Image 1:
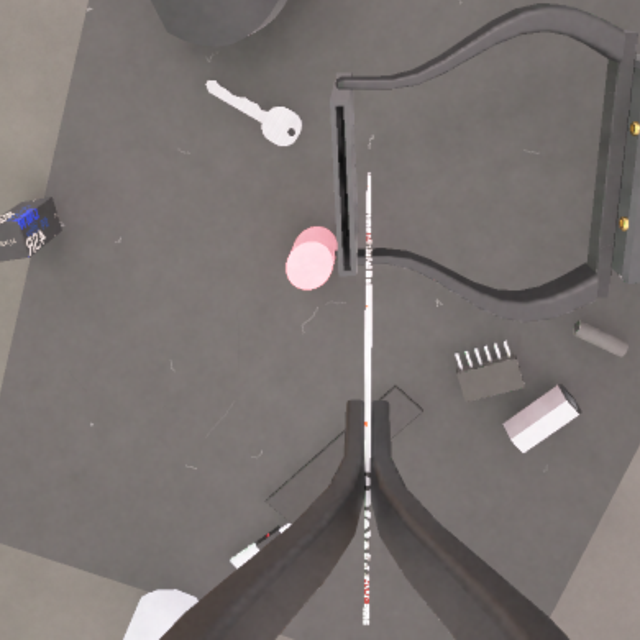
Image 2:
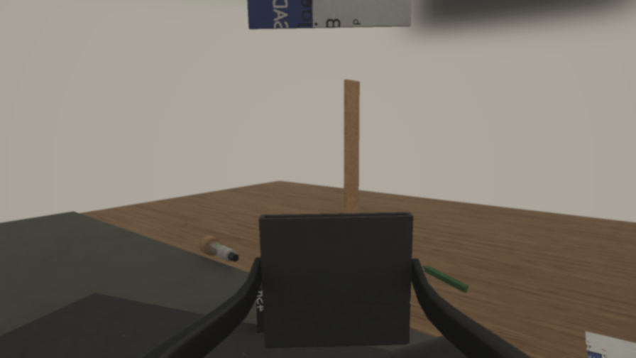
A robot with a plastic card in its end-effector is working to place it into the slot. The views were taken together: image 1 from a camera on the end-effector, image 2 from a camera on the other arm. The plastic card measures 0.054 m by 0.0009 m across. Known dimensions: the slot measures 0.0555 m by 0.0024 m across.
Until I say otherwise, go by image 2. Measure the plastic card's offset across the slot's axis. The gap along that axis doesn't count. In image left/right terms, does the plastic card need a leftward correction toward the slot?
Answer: No

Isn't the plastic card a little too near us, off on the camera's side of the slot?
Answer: Yes

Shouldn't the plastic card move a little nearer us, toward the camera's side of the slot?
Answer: No

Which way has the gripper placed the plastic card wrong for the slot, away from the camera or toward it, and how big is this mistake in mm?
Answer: Toward the camera, 8.3 mm.
